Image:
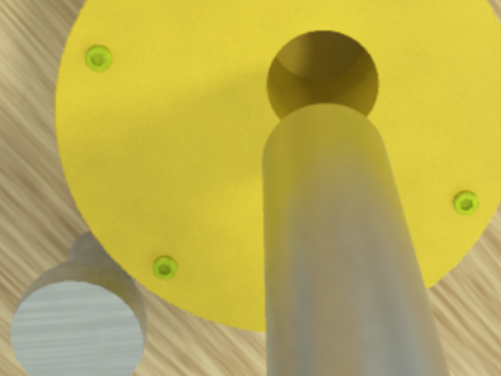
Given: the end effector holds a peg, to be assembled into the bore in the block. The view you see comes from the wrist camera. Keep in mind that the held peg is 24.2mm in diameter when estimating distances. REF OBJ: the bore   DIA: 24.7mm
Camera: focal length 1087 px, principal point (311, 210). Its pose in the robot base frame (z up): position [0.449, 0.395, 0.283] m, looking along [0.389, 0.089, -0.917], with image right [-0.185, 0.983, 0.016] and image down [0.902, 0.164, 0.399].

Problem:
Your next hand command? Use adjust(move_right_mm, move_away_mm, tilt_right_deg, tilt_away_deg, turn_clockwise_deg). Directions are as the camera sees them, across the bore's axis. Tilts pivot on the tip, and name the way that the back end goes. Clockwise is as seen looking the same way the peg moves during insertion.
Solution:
adjust(1.0, -5.1, -2, -3, 0)

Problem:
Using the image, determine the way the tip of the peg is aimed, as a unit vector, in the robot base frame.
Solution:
[-0.04, -0.04, -1.00]

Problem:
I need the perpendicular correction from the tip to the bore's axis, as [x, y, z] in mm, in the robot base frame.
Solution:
[-5.2, -0.4, 0.0]

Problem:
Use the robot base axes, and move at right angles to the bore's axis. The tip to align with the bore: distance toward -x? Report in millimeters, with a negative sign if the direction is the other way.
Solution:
5.2

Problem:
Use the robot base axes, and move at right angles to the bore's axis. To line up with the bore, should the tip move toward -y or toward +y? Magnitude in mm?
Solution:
0.4 mm -y
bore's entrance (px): (322, 85)
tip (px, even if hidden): (324, 159)
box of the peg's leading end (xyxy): [270, 109, 377, 207]
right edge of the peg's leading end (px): (377, 154)
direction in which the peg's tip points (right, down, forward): [-0.05, -0.44, 0.90]
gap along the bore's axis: 31.7 mm
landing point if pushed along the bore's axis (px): (320, 108)
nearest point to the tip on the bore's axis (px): (327, 133)
